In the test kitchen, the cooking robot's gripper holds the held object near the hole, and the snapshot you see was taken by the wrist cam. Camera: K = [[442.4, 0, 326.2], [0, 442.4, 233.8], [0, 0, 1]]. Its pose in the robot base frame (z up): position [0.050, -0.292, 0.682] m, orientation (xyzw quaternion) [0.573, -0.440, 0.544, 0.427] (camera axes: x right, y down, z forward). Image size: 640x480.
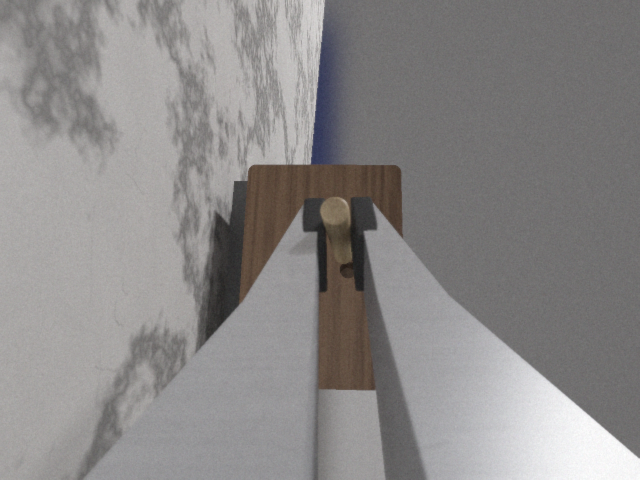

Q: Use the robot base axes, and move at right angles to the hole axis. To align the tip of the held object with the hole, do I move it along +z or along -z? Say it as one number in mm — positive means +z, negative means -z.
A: 2.1

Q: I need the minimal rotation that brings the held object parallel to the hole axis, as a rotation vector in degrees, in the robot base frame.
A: [1, 0, -3]

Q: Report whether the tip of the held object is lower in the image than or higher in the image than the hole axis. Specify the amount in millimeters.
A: Higher, 0.4 mm

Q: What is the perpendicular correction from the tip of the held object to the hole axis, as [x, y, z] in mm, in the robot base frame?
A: [-0.4, 0.0, 2.1]

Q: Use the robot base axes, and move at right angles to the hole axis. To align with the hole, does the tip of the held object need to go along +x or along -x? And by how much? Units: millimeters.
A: -x, 0.4 mm

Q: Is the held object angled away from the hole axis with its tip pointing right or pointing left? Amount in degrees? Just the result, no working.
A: Right, 2°

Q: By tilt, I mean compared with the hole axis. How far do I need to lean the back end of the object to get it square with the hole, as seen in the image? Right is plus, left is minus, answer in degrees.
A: 2°

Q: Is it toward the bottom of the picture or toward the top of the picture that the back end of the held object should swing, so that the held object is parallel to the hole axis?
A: Up

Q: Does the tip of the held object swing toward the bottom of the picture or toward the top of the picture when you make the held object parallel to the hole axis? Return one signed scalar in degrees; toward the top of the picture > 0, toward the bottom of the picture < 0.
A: -3

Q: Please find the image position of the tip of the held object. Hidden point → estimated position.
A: (343, 255)

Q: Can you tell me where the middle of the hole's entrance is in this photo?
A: (348, 269)

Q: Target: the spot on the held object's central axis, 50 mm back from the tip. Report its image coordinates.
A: (338, 228)

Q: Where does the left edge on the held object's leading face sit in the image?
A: (336, 255)

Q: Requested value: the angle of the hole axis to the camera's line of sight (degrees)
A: 10°

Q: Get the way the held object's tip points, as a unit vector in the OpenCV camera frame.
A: [0.07, 0.20, 0.98]

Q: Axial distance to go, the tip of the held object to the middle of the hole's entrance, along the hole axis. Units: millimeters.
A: Can't tell exactly when looking along the axis: roughly 16 to 37 mm. A side view would settle it.

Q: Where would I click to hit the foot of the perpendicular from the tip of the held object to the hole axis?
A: (348, 256)

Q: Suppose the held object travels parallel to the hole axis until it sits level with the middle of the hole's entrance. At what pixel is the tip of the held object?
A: (343, 268)
